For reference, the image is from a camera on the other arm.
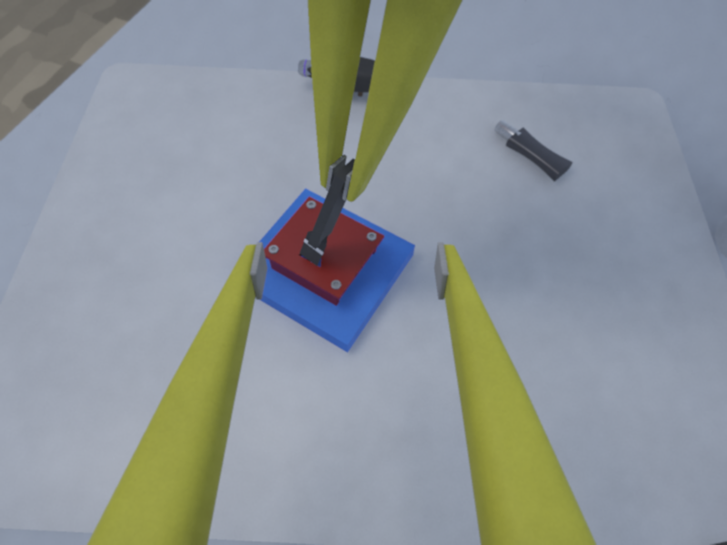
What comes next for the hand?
Swing the held component's top 18° left, pivoting on its tip. Shift the held component 1.1 mm right and 1.5 mm away from the camera. Then push it straight in.
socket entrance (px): (313, 255)
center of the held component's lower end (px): (311, 256)
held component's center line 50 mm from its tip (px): (336, 198)
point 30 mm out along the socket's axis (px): (309, 224)
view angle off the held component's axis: 37°
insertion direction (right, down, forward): [-0.02, 0.49, 0.87]
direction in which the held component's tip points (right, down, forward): [-0.32, 0.53, 0.79]
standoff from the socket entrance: 1.7 mm
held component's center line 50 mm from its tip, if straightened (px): (304, 201)
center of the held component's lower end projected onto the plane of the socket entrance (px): (311, 257)
